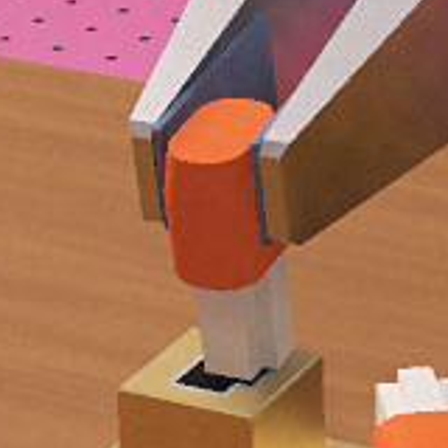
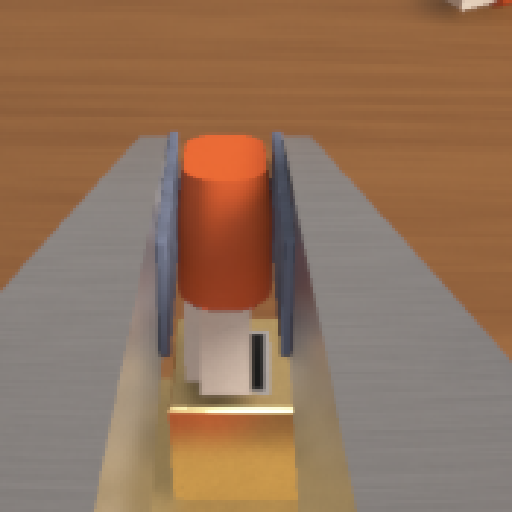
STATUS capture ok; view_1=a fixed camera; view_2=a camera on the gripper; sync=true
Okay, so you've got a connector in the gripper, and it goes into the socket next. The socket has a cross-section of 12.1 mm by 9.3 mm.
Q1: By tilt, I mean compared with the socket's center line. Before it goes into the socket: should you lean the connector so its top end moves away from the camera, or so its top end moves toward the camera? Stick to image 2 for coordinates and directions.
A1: toward
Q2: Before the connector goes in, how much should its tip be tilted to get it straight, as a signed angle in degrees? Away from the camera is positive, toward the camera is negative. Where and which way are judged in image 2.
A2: +9°
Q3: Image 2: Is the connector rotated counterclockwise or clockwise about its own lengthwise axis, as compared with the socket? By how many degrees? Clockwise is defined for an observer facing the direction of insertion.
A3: counterclockwise, 2°
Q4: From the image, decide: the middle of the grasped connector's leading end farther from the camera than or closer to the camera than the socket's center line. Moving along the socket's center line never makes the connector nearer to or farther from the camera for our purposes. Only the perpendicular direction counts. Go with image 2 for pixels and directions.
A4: closer
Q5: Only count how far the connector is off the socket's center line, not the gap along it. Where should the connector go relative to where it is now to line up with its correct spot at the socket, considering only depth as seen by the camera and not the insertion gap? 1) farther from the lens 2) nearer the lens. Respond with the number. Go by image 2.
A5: 1
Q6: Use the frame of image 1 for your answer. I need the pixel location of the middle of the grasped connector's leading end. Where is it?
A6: (248, 352)
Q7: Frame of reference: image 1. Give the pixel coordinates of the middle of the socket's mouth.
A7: (221, 369)
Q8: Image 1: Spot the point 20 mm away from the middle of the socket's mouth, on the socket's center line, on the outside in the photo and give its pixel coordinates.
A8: (217, 224)
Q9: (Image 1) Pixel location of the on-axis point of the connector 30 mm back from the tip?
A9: (223, 149)
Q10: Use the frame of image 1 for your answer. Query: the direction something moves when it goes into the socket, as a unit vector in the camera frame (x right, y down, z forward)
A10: [0.02, 0.93, 0.37]
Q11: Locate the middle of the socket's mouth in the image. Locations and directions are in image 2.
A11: (239, 361)
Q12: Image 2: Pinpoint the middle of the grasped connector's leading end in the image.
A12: (225, 373)
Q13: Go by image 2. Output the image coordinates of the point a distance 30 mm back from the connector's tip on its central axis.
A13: (225, 176)
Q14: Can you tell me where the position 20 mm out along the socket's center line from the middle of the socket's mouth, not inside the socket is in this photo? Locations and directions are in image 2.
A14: (239, 249)
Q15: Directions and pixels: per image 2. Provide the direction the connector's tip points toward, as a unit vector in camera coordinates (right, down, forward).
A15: [0.00, 0.92, 0.40]
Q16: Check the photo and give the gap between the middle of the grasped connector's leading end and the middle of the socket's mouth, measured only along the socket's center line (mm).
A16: 1.1 mm
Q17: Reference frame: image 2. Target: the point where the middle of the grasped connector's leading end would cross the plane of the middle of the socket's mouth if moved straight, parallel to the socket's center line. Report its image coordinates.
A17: (225, 378)
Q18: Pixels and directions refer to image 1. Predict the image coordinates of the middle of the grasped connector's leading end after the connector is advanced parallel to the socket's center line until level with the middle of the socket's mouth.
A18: (248, 360)
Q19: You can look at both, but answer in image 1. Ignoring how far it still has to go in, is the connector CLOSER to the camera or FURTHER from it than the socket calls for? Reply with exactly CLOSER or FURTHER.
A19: FURTHER
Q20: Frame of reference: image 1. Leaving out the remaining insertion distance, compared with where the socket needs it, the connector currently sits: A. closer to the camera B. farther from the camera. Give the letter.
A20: B
